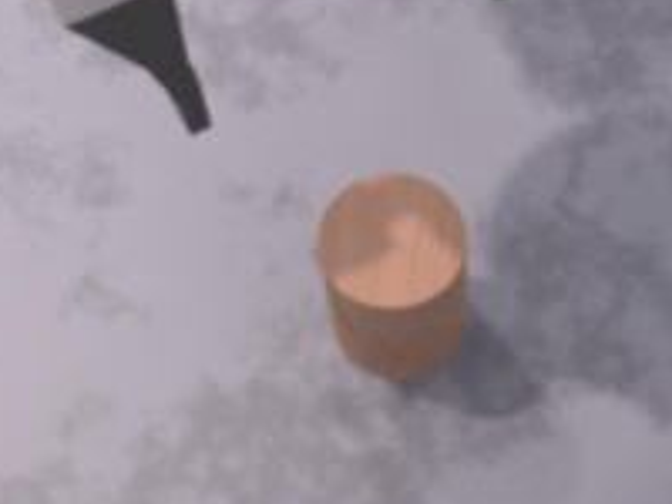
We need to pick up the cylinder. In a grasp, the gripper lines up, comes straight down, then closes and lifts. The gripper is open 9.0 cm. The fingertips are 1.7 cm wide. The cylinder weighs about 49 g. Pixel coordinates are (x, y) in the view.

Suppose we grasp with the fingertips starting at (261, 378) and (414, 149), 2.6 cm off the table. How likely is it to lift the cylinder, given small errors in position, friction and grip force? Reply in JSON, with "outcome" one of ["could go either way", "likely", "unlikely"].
{"outcome": "could go either way"}
